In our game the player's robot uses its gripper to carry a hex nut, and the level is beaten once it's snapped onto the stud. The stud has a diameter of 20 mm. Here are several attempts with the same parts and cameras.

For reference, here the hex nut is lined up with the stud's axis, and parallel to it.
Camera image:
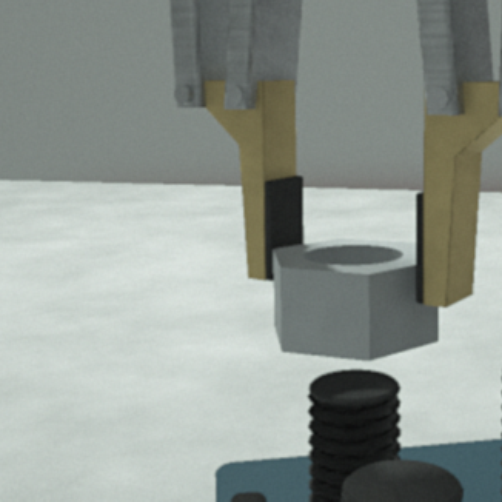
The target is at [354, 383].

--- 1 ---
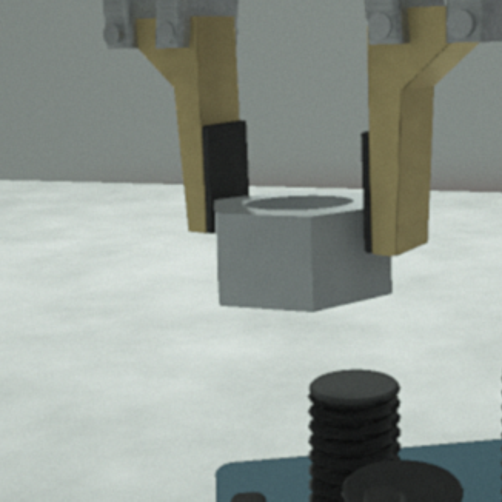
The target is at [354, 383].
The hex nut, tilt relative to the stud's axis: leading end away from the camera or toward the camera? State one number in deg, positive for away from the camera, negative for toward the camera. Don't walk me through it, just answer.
-0.7
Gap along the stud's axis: 24 mm

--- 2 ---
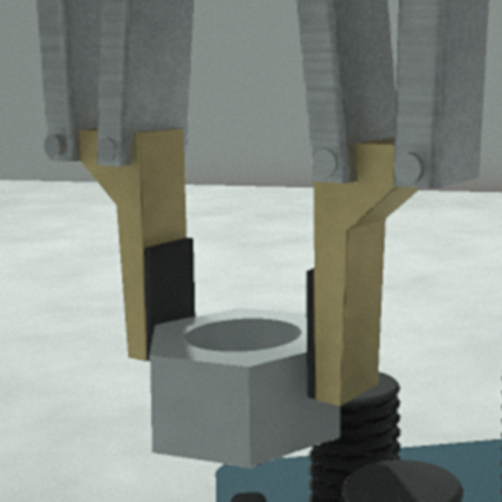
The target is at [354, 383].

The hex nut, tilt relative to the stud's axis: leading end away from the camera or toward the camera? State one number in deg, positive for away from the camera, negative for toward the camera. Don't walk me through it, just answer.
0.0
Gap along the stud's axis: 2 mm

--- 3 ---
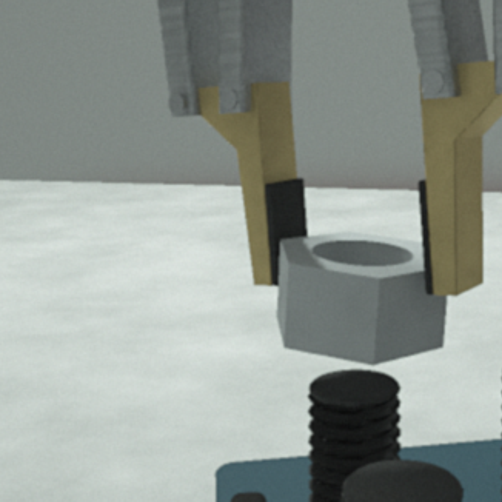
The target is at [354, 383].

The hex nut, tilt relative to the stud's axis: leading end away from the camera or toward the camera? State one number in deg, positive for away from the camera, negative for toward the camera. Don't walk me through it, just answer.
2.8
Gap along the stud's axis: 12 mm

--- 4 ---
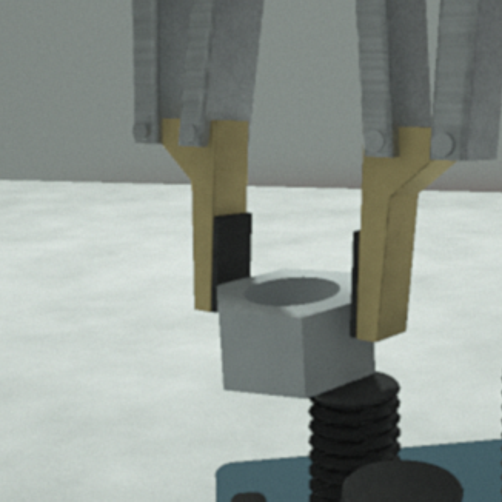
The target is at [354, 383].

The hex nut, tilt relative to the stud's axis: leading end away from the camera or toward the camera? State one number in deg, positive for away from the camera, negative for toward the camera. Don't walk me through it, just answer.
3.2
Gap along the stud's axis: 1 mm

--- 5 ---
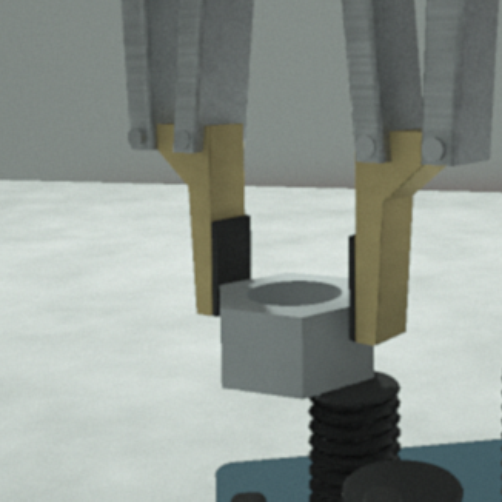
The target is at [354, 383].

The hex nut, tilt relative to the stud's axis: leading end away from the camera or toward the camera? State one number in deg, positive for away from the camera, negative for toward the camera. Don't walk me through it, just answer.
1.3
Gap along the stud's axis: 1 mm

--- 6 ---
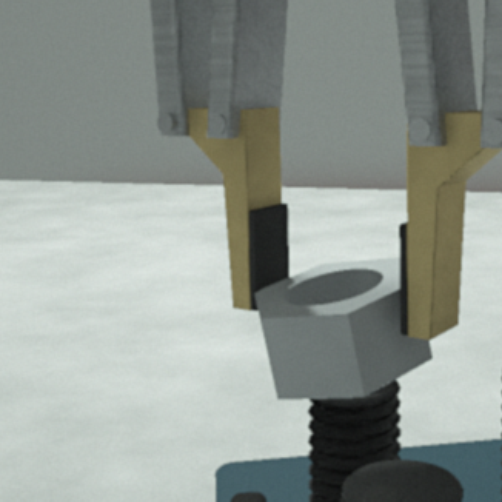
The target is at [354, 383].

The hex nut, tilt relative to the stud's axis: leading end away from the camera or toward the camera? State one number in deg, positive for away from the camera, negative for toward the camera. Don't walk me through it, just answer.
4.2
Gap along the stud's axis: 5 mm

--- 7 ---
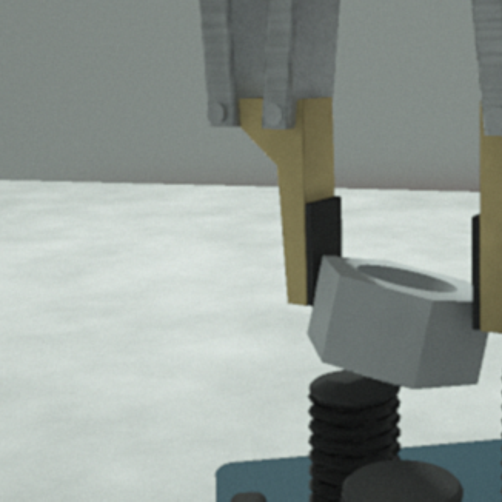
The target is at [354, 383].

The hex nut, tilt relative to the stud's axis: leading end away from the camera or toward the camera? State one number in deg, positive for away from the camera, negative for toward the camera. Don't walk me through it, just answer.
-3.0
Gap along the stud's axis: 7 mm
